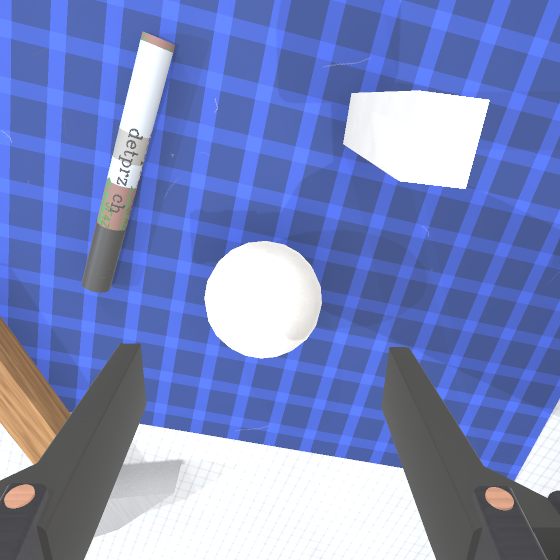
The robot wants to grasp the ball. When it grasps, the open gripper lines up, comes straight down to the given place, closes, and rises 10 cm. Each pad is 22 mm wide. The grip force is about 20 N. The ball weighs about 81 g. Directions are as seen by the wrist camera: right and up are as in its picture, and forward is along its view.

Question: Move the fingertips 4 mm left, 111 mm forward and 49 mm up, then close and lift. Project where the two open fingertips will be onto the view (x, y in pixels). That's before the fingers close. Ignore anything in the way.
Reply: (197, 241) and (330, 244)

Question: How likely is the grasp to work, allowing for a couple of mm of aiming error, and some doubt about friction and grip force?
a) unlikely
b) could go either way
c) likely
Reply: a
